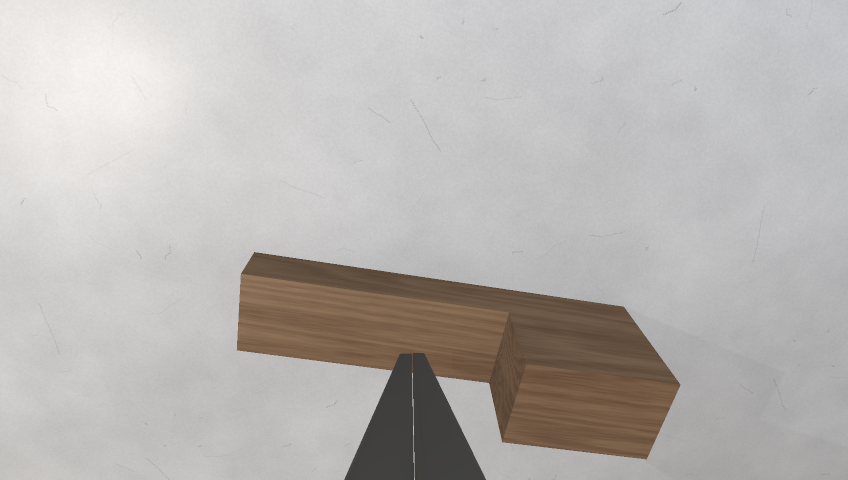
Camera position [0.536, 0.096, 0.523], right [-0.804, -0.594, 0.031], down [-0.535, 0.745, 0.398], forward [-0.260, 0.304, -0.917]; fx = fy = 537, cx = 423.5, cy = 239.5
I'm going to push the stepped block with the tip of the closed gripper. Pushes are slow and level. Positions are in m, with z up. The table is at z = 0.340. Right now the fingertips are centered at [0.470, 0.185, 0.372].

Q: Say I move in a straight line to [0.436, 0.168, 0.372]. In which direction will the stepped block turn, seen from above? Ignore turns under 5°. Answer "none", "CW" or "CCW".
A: none

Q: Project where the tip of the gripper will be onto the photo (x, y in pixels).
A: [519, 375]
